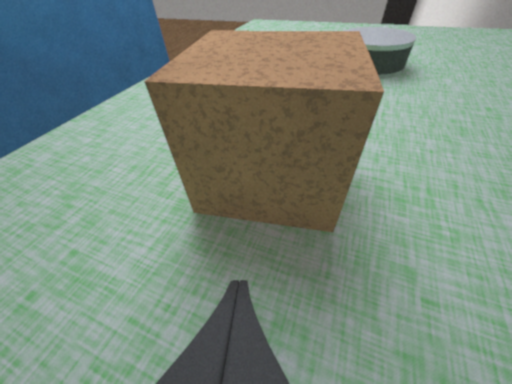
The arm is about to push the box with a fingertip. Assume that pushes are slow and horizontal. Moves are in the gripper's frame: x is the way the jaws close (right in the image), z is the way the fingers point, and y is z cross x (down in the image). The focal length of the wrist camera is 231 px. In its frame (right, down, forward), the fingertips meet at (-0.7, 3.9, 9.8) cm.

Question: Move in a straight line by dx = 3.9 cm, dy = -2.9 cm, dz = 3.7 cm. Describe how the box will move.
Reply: It slides, and turns counterclockwise by about 10° (seen from above).

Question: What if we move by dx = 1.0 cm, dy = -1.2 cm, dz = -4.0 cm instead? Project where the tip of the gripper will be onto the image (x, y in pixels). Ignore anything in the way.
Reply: (265, 321)

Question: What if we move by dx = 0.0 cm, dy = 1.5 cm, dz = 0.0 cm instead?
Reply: (241, 316)

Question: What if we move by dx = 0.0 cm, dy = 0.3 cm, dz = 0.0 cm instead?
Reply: (239, 291)
